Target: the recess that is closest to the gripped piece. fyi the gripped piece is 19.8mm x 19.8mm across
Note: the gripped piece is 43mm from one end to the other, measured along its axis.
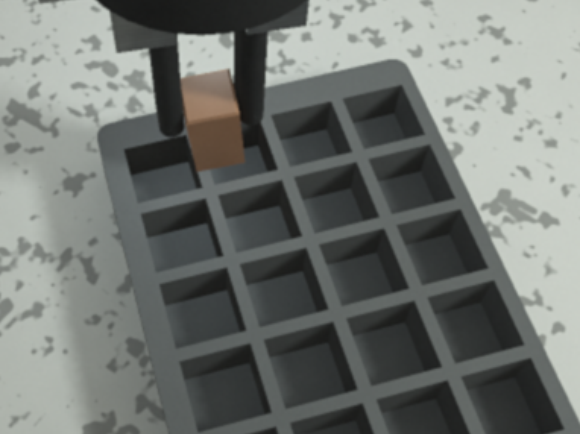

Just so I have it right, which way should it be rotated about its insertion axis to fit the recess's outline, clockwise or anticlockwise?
Anticlockwise

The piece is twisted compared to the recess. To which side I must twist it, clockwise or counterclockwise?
Counterclockwise

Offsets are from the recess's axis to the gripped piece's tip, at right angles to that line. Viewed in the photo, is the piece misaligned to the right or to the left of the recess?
Left

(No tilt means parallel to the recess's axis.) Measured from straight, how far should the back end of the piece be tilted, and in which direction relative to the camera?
7.8°, away from the camera

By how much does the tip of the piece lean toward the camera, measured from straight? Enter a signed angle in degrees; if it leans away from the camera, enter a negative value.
-7.8°

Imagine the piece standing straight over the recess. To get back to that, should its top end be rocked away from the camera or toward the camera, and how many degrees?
Away from the camera, 7.8 degrees.

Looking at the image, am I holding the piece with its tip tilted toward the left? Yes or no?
No

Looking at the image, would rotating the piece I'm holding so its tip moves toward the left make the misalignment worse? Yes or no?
No

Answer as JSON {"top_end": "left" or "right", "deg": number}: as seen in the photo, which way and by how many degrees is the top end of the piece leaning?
{"top_end": "left", "deg": 3.7}
